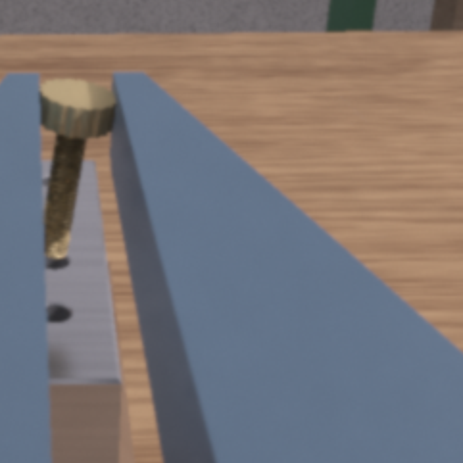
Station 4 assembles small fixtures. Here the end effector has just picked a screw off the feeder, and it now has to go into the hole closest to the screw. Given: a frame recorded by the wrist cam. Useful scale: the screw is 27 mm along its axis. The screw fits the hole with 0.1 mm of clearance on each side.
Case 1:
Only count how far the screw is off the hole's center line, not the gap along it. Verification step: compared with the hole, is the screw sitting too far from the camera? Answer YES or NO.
YES
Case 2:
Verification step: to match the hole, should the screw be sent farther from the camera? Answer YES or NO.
NO
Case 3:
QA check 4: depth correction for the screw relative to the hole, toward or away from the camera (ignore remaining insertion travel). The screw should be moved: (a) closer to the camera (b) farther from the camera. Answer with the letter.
a
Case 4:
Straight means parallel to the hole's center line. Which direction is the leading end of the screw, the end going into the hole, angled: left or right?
left
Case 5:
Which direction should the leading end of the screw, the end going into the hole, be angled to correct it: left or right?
right
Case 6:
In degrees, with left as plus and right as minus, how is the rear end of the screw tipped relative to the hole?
-8°
